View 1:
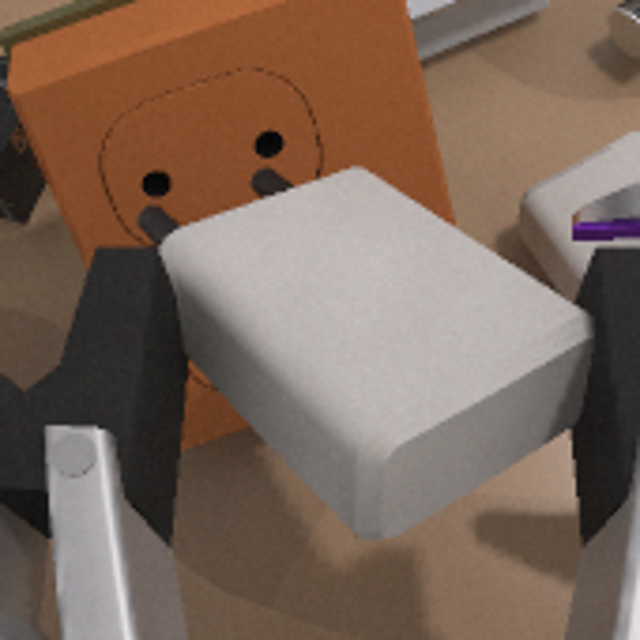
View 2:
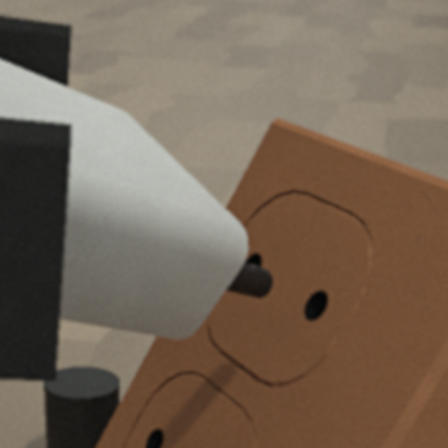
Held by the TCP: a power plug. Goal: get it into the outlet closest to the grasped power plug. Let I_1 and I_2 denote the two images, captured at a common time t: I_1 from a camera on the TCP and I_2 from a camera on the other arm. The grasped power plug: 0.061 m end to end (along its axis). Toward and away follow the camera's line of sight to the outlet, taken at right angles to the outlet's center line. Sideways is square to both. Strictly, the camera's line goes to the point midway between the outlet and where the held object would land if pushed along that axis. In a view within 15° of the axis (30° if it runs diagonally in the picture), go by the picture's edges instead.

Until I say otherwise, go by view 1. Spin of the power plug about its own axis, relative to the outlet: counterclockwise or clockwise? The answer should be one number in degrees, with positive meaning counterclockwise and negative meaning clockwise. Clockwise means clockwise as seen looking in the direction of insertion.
-13.5

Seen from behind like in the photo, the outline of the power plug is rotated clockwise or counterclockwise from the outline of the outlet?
clockwise

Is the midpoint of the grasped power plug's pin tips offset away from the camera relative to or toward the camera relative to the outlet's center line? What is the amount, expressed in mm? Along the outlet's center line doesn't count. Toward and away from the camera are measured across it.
toward, 1 mm

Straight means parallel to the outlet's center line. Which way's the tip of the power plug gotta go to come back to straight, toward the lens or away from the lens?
Away

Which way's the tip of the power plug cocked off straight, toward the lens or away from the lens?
Toward

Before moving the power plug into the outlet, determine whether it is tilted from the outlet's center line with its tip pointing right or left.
left

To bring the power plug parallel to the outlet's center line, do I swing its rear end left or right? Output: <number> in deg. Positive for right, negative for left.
-19.7

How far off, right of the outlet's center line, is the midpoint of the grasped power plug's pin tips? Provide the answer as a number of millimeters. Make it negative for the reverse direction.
-2

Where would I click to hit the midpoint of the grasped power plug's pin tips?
(206, 197)

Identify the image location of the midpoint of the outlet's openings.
(212, 164)

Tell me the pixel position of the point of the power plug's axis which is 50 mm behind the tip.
(427, 382)

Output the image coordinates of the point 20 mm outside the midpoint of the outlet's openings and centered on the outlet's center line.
(234, 225)

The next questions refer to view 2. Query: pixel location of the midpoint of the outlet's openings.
(282, 285)

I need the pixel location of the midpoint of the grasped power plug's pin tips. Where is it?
(223, 245)

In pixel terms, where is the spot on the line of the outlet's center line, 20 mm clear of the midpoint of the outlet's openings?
(184, 232)

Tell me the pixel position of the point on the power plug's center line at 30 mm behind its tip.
(85, 203)

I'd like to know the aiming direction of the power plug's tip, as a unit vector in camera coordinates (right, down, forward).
[0.61, 0.00, 0.79]

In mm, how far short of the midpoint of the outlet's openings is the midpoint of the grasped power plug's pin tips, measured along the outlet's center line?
11 mm

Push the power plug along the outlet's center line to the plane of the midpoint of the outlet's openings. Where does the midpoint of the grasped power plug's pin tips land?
(277, 274)

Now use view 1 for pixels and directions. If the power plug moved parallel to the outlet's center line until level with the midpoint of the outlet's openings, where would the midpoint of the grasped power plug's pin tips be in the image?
(196, 163)
